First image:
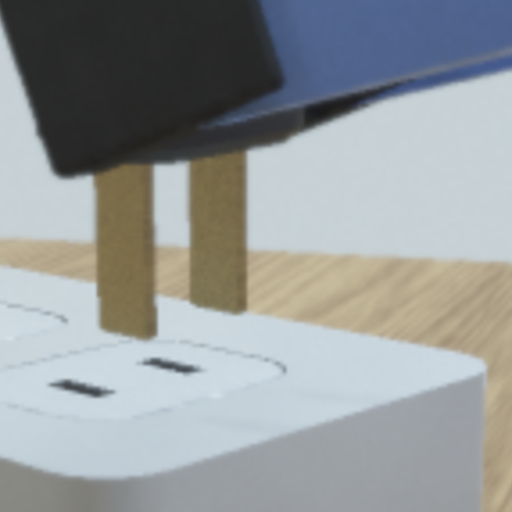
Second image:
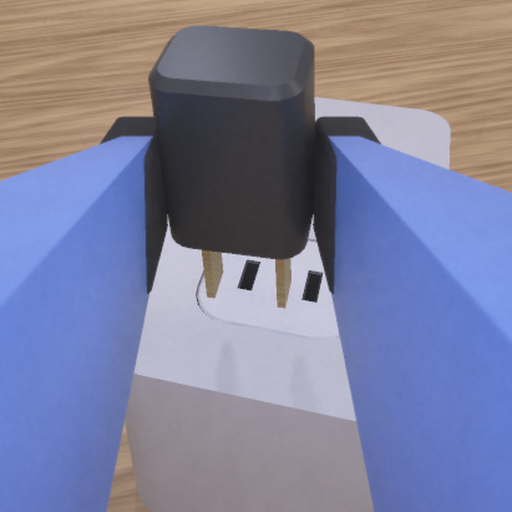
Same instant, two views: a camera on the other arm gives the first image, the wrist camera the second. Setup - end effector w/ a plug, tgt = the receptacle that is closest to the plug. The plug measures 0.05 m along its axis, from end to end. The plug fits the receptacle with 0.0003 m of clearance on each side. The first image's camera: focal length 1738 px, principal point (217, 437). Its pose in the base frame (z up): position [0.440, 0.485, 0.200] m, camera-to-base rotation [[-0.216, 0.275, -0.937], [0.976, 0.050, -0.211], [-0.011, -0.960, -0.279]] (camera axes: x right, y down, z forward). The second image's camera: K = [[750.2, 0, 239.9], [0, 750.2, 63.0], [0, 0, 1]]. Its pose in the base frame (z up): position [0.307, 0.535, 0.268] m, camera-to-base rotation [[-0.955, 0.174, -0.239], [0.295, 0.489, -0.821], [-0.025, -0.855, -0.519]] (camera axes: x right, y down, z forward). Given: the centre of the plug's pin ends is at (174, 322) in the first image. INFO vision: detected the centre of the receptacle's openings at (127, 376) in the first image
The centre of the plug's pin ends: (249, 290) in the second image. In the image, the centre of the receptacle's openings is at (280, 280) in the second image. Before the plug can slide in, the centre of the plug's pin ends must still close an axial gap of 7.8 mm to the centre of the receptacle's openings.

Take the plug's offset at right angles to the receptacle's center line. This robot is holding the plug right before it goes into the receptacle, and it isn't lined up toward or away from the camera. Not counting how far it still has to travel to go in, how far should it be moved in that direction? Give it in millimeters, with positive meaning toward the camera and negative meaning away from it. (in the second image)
-10 mm
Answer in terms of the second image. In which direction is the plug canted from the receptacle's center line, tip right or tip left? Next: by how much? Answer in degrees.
1.7° right
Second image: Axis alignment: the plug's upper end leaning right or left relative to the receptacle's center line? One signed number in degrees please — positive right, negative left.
-1.7
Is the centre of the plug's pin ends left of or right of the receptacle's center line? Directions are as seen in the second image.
left
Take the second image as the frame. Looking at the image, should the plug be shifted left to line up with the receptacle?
No
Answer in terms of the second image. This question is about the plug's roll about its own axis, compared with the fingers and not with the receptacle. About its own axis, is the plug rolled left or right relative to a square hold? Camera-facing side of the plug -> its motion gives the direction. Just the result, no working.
left
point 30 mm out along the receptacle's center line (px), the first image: (119, 81)
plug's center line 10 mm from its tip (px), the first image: (172, 220)
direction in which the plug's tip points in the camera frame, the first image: [0.01, 0.95, 0.31]
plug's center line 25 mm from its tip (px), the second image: (242, 184)
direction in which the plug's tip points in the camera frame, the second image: [0.06, 0.84, 0.53]
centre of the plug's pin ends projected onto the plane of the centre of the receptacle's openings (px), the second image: (250, 319)
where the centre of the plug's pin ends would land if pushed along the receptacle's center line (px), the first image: (175, 401)
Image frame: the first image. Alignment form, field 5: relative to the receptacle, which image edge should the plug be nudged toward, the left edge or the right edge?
Left edge
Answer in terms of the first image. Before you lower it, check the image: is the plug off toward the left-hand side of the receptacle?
No
